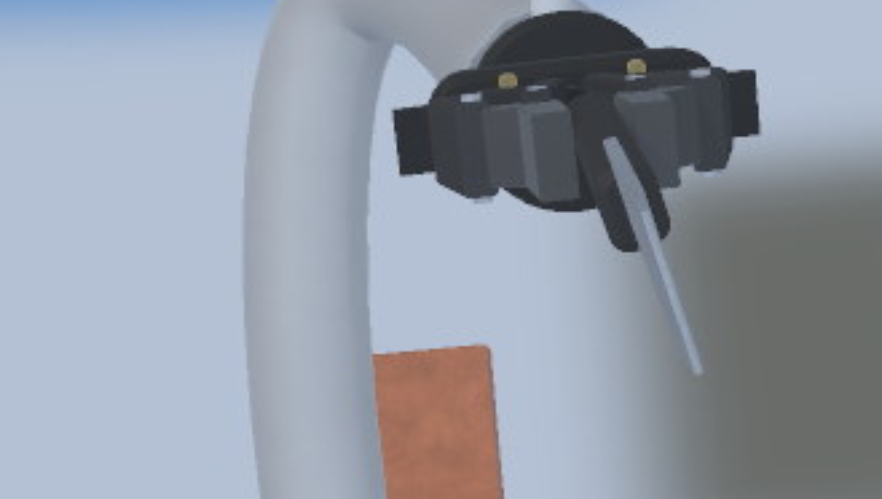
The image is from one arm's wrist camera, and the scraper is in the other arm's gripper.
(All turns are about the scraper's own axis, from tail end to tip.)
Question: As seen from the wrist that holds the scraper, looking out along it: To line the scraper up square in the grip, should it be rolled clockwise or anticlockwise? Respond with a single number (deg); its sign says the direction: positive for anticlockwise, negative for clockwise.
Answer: 13
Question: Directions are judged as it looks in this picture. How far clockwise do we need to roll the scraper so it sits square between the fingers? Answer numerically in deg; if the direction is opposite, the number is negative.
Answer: 13
